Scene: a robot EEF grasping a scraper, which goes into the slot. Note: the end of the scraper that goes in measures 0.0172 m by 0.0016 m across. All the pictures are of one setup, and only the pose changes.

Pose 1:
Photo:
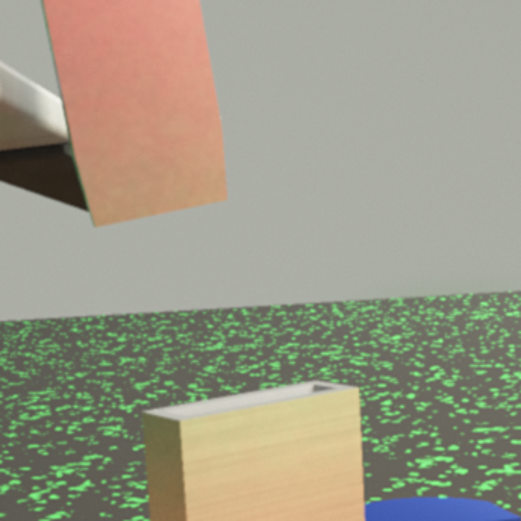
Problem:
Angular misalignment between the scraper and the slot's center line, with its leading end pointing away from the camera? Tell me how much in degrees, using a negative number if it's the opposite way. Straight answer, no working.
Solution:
+2
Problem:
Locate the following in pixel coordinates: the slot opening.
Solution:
(252, 399)

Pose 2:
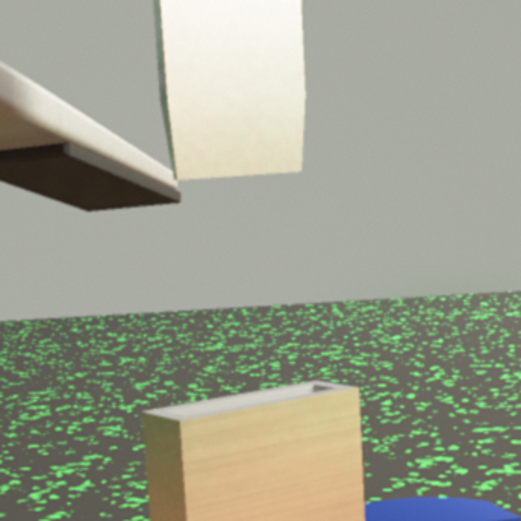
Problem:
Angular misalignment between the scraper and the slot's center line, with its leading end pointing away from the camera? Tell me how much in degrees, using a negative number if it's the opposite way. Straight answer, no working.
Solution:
0
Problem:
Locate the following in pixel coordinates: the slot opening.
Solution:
(252, 399)

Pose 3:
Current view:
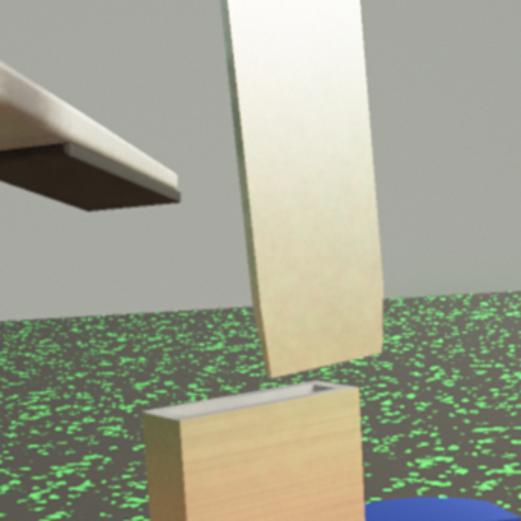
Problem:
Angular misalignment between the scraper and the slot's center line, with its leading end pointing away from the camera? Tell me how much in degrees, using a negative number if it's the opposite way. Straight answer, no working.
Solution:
+1
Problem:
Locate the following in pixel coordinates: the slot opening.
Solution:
(252, 399)

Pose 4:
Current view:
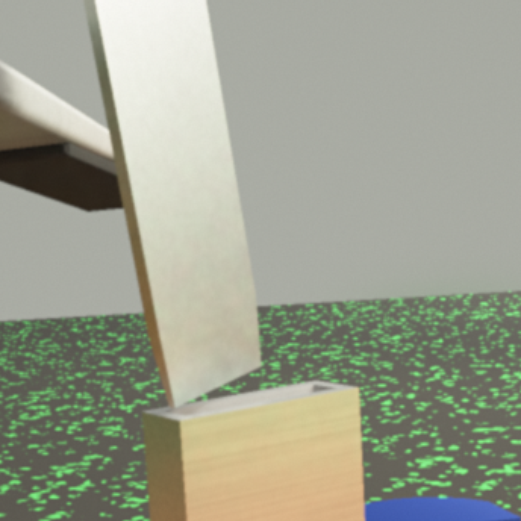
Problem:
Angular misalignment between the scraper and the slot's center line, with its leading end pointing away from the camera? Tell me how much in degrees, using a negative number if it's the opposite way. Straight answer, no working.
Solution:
+4
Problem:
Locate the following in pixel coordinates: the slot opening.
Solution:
(252, 399)

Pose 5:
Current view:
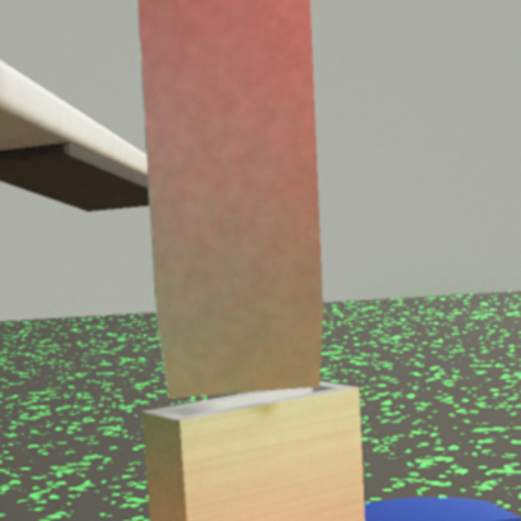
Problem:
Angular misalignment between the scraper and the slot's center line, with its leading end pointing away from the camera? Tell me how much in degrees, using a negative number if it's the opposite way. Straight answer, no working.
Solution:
-2
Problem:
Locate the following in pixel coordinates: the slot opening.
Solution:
(252, 399)

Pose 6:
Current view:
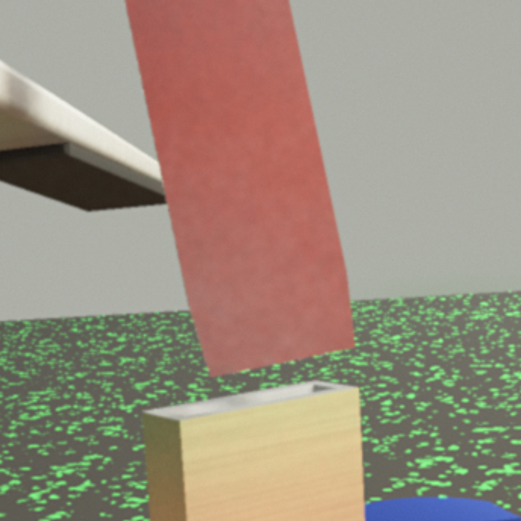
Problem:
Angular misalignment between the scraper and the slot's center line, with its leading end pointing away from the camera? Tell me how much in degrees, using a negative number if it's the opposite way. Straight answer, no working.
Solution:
-11
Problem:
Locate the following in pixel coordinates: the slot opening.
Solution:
(252, 399)

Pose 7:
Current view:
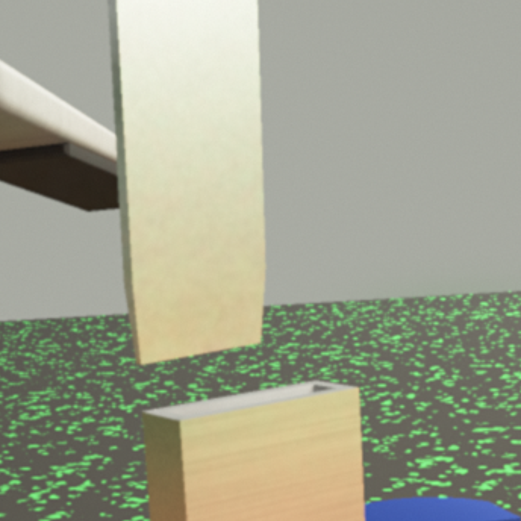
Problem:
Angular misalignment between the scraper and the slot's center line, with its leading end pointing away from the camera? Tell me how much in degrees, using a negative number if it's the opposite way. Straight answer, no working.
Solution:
+2
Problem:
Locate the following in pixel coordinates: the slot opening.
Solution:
(252, 399)

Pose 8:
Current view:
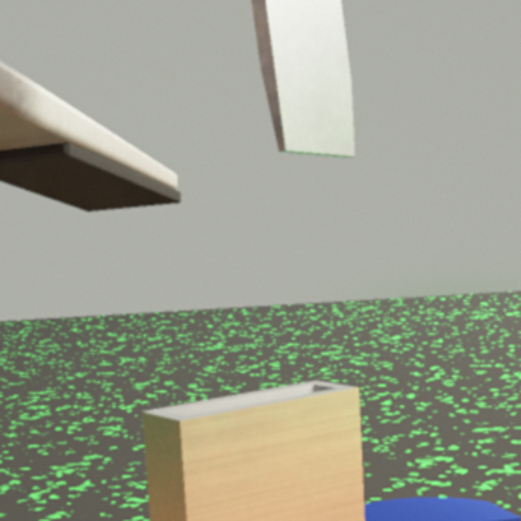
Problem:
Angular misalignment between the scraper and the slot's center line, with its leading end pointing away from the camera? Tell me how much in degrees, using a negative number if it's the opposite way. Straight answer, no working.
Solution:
-6
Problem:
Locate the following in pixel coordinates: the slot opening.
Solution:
(252, 399)
